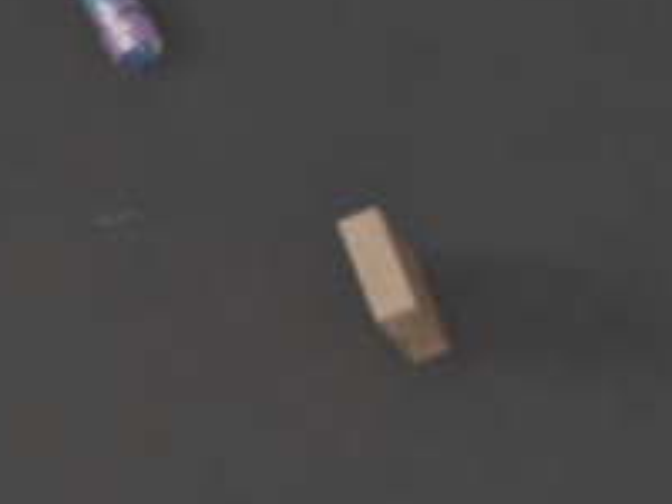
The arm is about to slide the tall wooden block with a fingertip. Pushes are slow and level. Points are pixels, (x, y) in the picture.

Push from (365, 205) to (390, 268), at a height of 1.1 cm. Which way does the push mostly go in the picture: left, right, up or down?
down

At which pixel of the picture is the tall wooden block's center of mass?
(396, 288)

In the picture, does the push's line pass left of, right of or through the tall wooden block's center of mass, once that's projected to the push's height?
Through it

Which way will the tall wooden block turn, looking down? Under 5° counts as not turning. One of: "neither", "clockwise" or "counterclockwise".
neither
